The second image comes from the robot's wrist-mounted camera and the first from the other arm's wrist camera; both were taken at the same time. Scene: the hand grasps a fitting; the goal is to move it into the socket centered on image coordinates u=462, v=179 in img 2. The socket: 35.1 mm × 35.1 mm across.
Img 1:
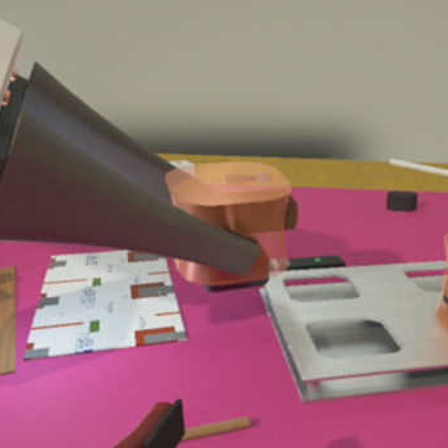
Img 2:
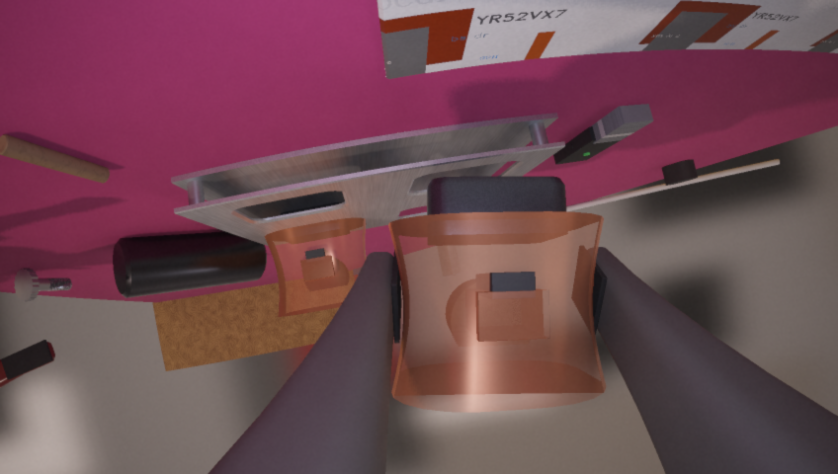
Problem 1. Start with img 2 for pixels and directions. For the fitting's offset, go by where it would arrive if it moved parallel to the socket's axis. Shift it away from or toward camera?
Away

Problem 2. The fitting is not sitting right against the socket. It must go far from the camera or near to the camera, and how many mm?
Far from the camera, by 45.5 mm.

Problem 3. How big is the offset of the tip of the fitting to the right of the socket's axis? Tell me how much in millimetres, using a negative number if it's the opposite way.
7.2

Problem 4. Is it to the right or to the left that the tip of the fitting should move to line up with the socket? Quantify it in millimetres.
Left, 7.2 mm

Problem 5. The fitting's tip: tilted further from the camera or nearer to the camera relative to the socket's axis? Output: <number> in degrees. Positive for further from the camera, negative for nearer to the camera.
3

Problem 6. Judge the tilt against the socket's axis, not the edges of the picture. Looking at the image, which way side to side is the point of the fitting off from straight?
Right

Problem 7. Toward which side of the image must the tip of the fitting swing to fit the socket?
Left

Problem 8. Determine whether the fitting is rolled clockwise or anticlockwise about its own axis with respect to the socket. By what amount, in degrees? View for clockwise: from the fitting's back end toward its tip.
Anticlockwise, 7 degrees

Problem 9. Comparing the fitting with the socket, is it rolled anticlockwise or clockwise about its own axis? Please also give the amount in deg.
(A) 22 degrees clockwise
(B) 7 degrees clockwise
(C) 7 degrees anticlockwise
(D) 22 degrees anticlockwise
C

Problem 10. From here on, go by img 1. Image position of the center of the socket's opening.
(320, 286)

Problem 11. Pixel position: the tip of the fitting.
(232, 274)

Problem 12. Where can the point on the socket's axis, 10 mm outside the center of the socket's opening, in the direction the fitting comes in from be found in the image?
(321, 268)

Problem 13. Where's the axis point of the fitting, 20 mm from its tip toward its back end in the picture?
(230, 236)

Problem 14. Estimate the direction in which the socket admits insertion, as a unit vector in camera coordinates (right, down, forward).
[-0.02, 0.89, 0.45]

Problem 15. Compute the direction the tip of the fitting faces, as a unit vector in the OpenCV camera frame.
[-0.06, 0.81, 0.59]

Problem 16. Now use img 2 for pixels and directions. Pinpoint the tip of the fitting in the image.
(489, 189)

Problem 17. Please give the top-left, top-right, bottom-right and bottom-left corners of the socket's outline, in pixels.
(417, 176), (525, 159), (496, 182), (408, 196)

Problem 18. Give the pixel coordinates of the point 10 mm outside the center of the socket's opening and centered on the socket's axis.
(467, 207)

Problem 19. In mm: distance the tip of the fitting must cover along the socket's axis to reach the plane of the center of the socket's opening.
11.9 mm

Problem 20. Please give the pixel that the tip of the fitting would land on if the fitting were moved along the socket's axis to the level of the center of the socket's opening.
(479, 143)

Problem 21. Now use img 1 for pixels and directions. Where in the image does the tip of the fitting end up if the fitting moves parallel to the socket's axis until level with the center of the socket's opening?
(233, 296)
